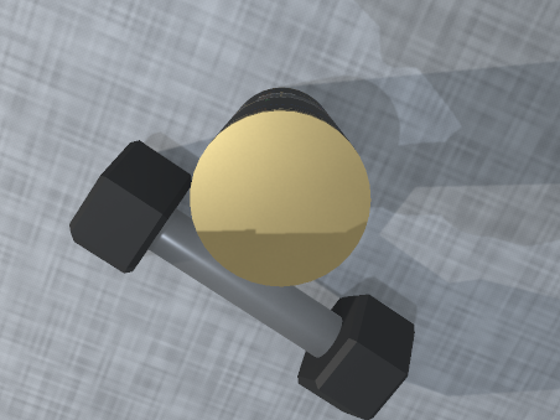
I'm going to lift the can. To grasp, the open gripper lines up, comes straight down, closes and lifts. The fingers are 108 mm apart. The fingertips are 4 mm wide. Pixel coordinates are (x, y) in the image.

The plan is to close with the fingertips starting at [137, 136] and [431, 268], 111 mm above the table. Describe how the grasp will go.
It's held firmly, and lifts cleanly.
